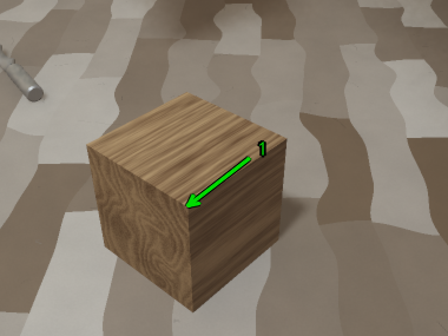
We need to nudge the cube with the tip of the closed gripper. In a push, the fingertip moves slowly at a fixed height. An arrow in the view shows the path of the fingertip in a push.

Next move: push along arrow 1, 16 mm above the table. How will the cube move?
It slides, and turns counterclockwise by about 20° (seen from above).
